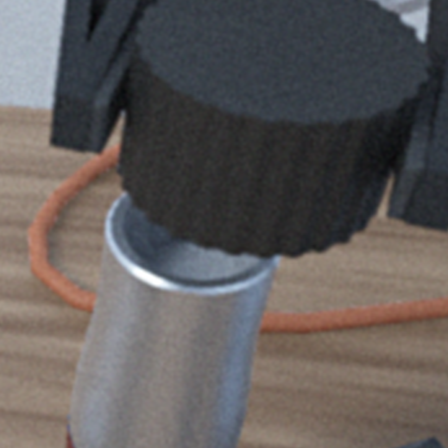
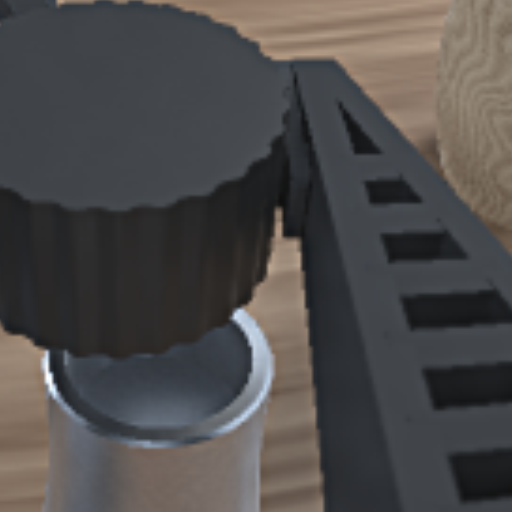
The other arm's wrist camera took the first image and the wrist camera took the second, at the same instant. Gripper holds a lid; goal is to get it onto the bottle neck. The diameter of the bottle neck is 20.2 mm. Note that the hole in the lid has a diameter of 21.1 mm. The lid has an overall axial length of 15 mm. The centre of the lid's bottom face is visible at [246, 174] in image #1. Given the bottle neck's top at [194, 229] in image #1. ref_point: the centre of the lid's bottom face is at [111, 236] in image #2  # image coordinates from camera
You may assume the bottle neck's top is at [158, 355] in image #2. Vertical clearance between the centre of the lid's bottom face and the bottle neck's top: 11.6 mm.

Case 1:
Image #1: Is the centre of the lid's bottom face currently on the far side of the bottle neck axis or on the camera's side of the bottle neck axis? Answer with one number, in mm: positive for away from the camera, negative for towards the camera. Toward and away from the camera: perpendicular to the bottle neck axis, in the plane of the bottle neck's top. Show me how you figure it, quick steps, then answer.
Image #1: bottom at [246, 174], bottle neck at [194, 229]
Image #2: bottom at [111, 236], bottle neck at [158, 355]
Let g be the gap along the axis, d the offset away from image #1's camera, and s the offset to the right in image #1
s ≈ 4.1 mm
In image #1 it looks 6.5 mm out along the axis: 0.76 g + 0.66 d - 0.01 s = 6.5
In image #2 it looks 10.0 mm out along the axis: 0.66 g - 0.75 d - 0.07 s = 10.0
Solving: g = 11.6 mm, d = -3.5 mm
So: -3.5
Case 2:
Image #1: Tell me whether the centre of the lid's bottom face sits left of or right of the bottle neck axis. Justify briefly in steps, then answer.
Bottom at [246, 174], bottle neck at [194, 229]
Gap along the axis ≈ 11.6 mm
Pushed straight on, it lands at [225, 255]
Its miss has a component of 36.6 px right
Scale that way ≈ 9.01 px/mm
Offset = 36.6 / 9.01 = 4.1 mm
So: Right
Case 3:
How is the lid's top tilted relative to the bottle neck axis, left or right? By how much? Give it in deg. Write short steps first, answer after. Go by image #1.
Bottom at [246, 174]
10 mm back along its center line: [267, 91]
If it were straight, that would be at [266, 93]
The difference has a component of 0.4 px right
At about 10.67 px/mm, that's 0.4 / 10.67 = 0.0 mm
Its top leans asin(0.0 / 10) = 0° that way
So: 0°
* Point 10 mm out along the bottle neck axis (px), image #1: [209, 160]
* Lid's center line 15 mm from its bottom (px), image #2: [110, 93]
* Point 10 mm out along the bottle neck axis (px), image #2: [162, 277]
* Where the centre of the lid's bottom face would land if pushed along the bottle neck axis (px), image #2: [111, 328]
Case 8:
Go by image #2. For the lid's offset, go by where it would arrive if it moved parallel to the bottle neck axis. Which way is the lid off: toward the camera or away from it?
Away from the camera, 3.2 mm.
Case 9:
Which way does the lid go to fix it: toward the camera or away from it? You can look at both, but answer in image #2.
Toward the camera, 3.2 mm.
